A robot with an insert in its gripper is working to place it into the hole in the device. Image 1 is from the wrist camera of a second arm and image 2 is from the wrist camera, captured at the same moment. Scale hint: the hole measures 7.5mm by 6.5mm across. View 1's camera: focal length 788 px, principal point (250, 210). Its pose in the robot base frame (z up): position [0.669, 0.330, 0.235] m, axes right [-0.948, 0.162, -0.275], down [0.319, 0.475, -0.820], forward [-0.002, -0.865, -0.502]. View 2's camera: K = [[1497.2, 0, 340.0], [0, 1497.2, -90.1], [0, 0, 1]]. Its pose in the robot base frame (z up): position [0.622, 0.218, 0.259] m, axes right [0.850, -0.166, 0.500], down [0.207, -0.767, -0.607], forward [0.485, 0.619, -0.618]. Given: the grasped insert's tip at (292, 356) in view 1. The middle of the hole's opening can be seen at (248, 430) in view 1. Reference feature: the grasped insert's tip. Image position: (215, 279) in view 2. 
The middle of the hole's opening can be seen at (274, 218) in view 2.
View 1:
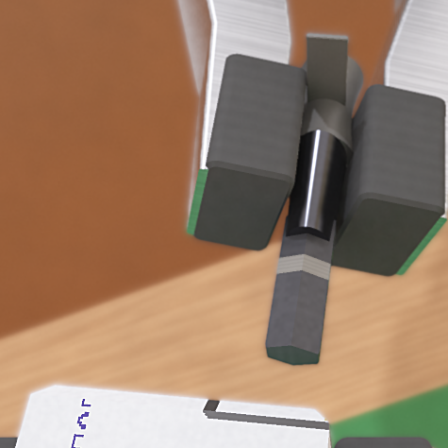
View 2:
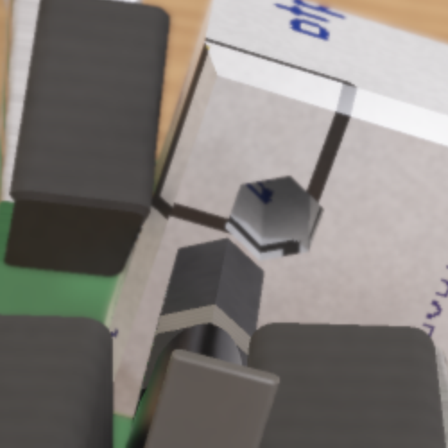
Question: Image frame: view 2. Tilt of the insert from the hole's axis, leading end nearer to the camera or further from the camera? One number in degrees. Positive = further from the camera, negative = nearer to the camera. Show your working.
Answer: Leading end at (215, 279)
10 mm back along its center line: (198, 362)
If it were straight, that would be at (203, 366)
The difference has a component of 2.9 px nearer to the camera
At about 14.0 px/mm, that's 2.9 / 14.0 = 0.2 mm
Its rear end leans asin(0.2 / 10) = 1° that way, so its leading end points further from the camera
Answer: +1
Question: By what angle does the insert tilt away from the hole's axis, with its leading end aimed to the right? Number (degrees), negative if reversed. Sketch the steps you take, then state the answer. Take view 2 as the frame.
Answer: Leading end at (215, 279)
10 mm back along its center line: (198, 362)
If it were straight, that would be at (203, 366)
The difference has a component of 4.9 px to the left
At about 16.27 px/mm, that's 4.9 / 16.27 = 0.3 mm
Its rear end leans asin(0.3 / 10) = 2° that way, so its leading end points to the right
Answer: +2
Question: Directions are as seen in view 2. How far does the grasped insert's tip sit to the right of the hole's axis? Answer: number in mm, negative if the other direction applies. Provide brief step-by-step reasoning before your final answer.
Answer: Leading end at (215, 279), hole at (274, 218)
Gap along the axis ≈ 8.9 mm
Pushed straight in, it lands at (224, 215)
Its miss has a component of 50.5 px to the left
Scale that way ≈ 13.59 px/mm
Offset = 50.5 / 13.59 = 3.7 mm
Answer: -3.7
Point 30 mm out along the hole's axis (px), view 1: (280, 188)
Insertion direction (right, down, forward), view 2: [-0.01, -0.30, 0.95]
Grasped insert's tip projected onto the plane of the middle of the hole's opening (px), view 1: (283, 436)
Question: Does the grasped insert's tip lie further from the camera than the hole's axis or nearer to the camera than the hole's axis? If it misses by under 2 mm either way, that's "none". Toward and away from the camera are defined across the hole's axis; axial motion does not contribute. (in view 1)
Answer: none
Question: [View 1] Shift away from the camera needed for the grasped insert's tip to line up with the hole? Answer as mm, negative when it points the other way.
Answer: -0.4
